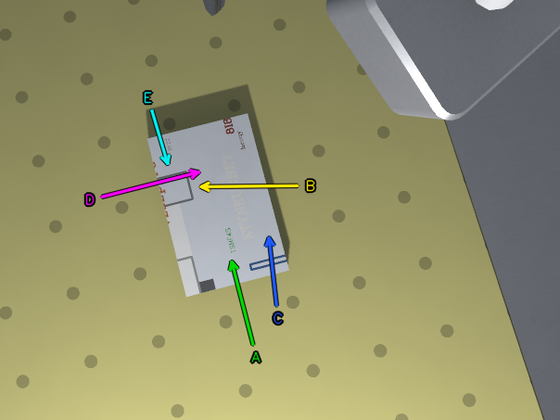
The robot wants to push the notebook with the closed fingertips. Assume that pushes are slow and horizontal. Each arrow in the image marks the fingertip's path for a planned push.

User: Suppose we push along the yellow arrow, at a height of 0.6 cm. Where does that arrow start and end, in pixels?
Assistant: From (297, 185) to (201, 186)

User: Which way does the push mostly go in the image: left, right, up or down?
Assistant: left

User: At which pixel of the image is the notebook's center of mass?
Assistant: (217, 204)

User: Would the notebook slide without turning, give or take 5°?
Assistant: No.
